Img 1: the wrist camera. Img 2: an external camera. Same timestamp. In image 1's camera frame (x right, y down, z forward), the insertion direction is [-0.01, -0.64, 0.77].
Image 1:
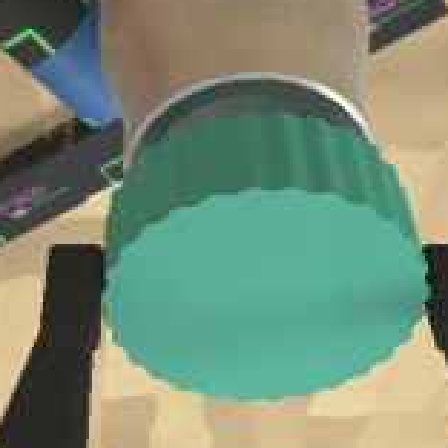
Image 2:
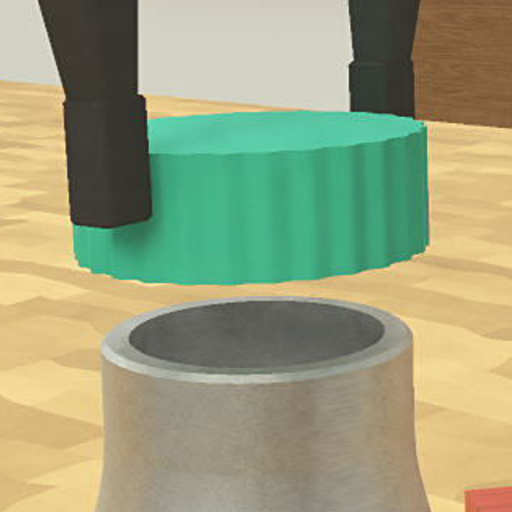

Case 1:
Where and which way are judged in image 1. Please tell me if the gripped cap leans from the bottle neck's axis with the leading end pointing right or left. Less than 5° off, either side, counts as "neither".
neither

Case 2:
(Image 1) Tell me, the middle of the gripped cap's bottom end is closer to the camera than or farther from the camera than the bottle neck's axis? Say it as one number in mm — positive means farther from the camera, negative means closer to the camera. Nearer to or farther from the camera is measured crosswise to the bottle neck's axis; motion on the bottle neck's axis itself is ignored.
+0.3

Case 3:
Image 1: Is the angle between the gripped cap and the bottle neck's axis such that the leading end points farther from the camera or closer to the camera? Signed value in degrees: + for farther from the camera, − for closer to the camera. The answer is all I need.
-2
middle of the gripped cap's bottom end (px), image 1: (255, 228)
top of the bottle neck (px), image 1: (250, 179)
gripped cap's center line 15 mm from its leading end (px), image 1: (263, 301)
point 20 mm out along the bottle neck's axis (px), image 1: (260, 264)
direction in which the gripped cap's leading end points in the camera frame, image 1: [0.00, -0.66, 0.75]
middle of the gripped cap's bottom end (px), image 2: (253, 247)
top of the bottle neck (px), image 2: (257, 331)
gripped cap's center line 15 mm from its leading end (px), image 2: (248, 138)
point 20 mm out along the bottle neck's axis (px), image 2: (253, 188)
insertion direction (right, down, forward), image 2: [0.01, 0.98, 0.20]
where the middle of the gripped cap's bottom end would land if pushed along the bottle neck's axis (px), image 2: (255, 331)
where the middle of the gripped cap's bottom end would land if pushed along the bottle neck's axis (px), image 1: (249, 180)
